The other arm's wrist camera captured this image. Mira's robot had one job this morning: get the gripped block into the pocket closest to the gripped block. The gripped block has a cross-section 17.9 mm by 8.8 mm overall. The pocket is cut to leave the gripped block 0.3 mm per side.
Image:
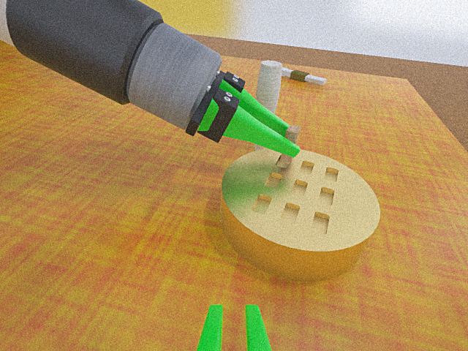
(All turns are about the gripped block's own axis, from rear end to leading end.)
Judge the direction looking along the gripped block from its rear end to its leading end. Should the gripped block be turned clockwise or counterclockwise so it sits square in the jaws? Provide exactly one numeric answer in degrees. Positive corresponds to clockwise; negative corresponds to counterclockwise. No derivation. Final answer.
-14.1

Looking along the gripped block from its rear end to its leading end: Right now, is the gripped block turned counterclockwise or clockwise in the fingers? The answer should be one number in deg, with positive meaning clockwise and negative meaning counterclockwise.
14.1

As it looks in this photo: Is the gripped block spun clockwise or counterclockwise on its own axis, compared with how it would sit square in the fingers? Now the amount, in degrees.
clockwise, 14.1 degrees
